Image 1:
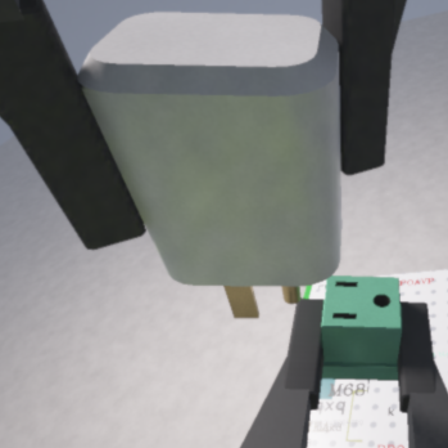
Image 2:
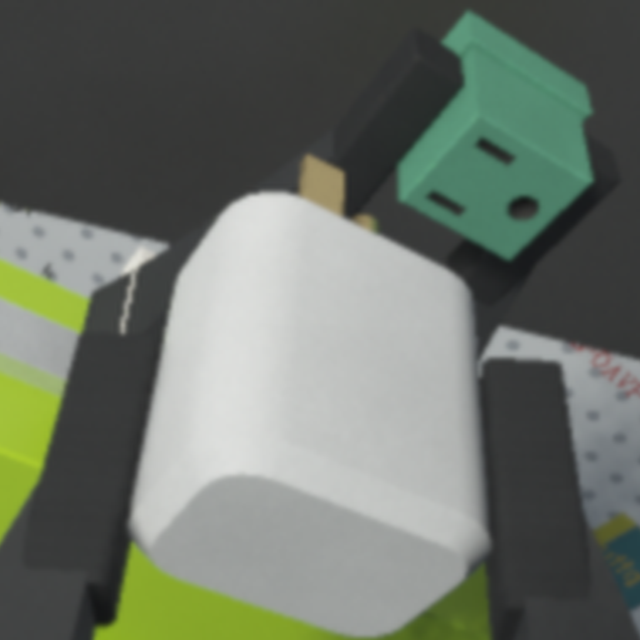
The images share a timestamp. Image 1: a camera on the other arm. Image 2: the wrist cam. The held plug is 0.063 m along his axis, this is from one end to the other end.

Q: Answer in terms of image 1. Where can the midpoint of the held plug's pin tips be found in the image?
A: [270, 298]
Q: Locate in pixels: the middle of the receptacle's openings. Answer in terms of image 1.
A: [362, 300]
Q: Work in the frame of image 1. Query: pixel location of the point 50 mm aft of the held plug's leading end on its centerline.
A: [230, 115]
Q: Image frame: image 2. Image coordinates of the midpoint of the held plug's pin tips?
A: [330, 208]
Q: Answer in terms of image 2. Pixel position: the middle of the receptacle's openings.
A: [495, 192]
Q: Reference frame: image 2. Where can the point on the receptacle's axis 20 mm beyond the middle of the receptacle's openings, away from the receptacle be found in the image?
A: [503, 275]
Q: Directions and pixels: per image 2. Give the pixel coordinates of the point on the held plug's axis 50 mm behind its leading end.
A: [314, 472]
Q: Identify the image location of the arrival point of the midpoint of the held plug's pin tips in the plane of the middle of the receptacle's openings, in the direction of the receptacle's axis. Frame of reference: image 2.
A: [333, 163]
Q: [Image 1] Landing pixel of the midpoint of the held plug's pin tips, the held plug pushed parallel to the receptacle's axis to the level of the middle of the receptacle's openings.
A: [276, 324]
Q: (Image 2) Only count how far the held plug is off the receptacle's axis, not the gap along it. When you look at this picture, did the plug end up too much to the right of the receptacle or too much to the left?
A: left
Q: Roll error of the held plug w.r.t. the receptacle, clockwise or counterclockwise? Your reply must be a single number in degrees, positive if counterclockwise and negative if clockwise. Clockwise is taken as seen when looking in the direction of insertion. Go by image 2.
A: 2
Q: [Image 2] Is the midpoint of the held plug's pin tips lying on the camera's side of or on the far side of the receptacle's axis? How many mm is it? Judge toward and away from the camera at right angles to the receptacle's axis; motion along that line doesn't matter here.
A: camera's side, 6.7 mm
